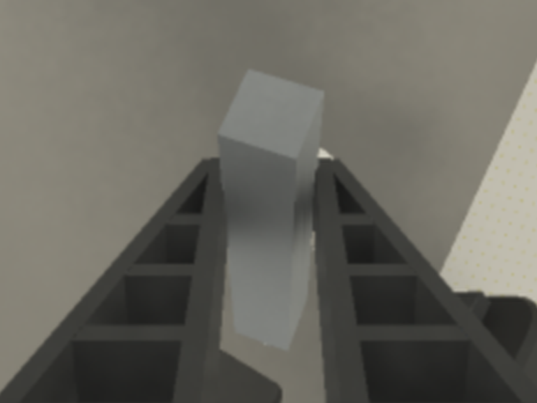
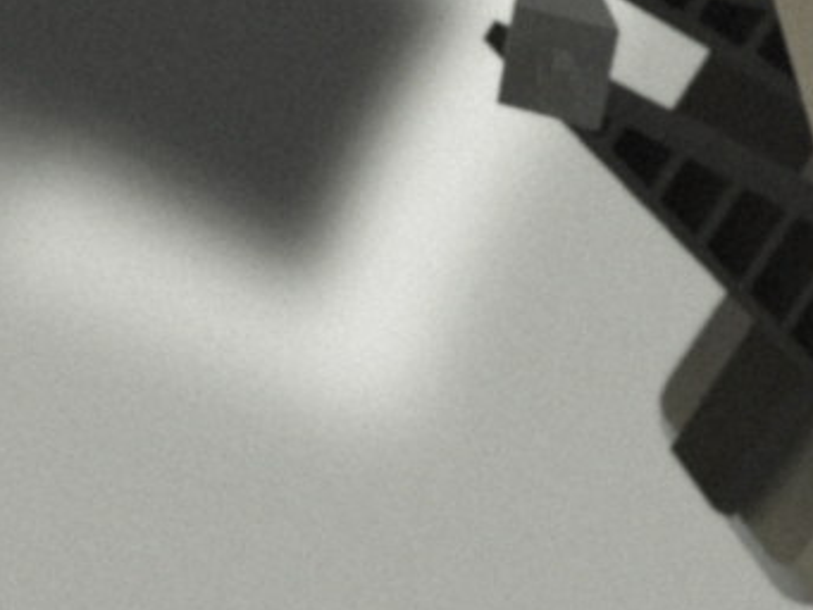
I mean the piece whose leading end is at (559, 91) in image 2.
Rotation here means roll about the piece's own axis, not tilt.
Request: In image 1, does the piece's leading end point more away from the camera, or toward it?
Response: Away

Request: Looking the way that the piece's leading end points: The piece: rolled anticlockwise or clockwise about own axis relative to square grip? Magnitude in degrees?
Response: Clockwise, 20°
